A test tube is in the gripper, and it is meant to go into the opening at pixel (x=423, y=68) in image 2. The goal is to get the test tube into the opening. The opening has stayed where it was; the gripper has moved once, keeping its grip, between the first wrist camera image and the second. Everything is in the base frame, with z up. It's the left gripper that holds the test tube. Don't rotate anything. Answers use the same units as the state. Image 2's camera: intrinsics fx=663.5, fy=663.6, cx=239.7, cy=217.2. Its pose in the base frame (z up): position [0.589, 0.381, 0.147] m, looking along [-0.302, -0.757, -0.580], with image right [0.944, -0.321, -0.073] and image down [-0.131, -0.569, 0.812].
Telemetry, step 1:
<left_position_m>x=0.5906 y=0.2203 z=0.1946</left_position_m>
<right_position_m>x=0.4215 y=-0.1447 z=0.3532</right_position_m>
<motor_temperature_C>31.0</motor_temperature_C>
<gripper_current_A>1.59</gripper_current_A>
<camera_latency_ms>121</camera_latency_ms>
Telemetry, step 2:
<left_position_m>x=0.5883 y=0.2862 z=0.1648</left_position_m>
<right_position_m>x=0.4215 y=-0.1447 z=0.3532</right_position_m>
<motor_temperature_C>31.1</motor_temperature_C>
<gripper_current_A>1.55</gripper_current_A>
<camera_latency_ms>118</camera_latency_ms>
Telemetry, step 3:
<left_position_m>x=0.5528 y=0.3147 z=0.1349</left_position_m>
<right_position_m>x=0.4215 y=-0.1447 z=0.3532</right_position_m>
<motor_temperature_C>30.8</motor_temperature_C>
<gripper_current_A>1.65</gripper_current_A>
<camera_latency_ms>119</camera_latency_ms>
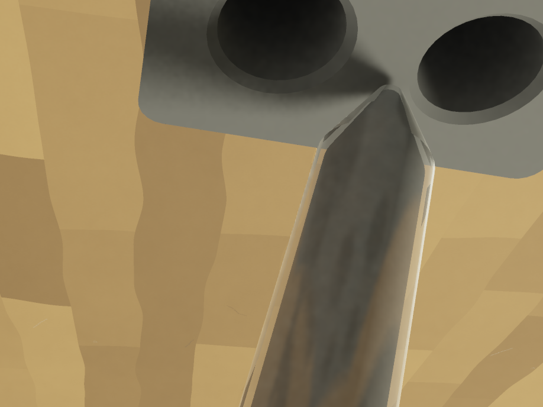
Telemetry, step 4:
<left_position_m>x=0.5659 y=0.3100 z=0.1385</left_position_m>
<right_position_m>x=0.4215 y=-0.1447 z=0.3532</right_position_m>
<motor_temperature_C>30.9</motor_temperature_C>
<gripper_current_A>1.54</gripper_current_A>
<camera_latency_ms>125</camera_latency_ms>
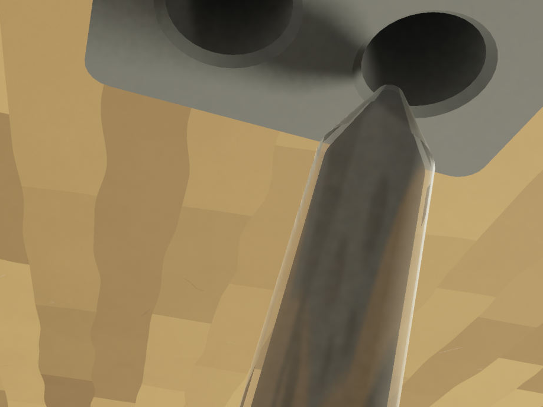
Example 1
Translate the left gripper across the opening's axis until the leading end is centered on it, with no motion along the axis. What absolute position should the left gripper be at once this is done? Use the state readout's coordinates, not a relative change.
x=0.5715 y=0.3101 z=0.1385
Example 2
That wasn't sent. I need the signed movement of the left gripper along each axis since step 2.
x=-0.0224 y=0.0238 z=-0.0263
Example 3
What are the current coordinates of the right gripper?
x=0.4215 y=-0.1447 z=0.3532
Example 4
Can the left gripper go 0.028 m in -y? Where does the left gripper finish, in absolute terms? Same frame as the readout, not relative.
x=0.5659 y=0.2820 z=0.1385
